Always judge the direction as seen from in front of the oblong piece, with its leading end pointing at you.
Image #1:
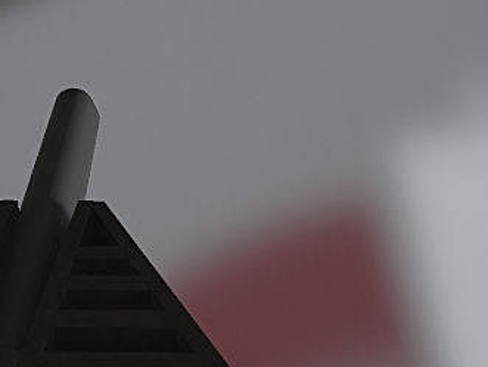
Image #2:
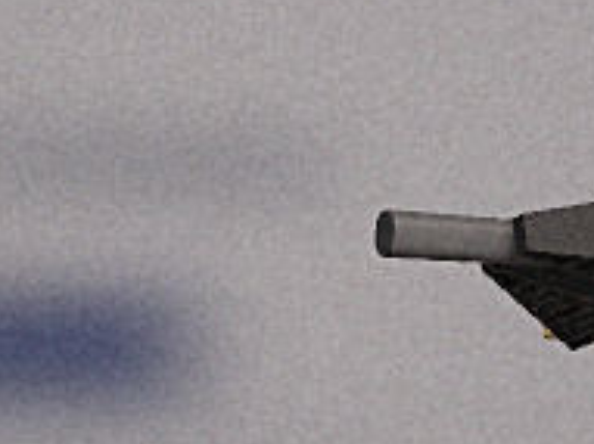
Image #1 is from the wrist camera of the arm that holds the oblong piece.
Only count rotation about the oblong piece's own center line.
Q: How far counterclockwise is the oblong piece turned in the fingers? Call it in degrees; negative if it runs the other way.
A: -21
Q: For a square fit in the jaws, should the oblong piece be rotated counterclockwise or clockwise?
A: counterclockwise
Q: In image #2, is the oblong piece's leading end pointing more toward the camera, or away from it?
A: toward
